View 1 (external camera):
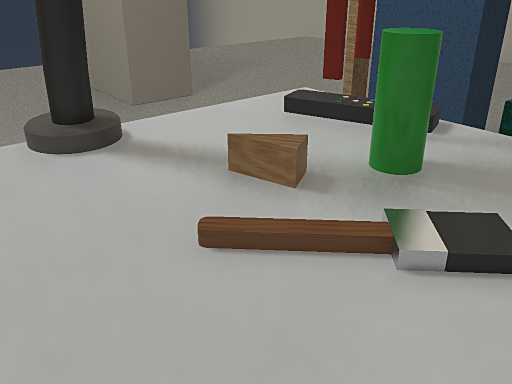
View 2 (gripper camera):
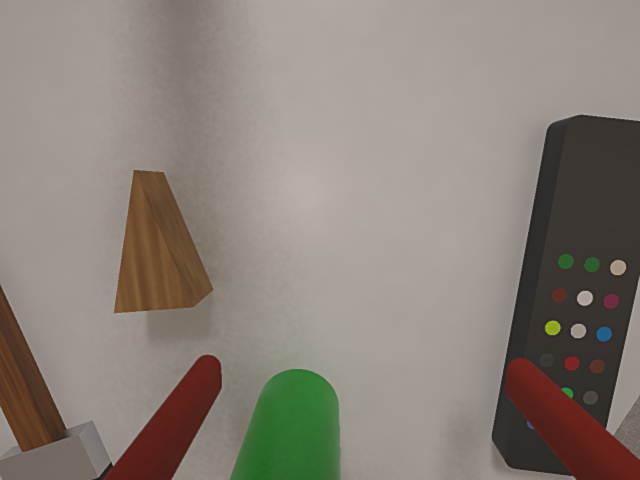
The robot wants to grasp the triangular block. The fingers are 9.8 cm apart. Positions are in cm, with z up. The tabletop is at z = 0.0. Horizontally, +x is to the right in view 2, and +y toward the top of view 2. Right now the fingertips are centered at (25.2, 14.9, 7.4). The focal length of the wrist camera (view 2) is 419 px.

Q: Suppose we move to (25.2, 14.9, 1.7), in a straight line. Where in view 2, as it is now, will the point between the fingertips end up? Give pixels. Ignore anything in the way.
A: (354, 323)

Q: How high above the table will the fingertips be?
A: 1.7 cm

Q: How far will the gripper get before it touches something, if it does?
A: All the way

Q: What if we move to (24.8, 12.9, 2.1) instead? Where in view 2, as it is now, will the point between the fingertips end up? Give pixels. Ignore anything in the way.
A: (346, 365)
